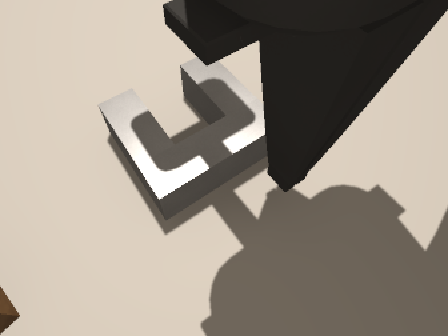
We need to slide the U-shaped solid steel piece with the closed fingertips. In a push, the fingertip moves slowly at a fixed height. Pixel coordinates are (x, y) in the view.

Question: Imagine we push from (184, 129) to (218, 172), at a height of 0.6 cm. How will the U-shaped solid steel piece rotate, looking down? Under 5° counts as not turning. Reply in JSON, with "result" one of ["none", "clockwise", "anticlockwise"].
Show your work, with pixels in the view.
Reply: In the view, it goes mostly down.
The center of mass is at (193, 133). Projected to the push's height, it's at (194, 141).
The push's line passes through the center of mass.
Pushing down, through the center of mass, slides it with almost no turn.
Answer: {"result": "none"}
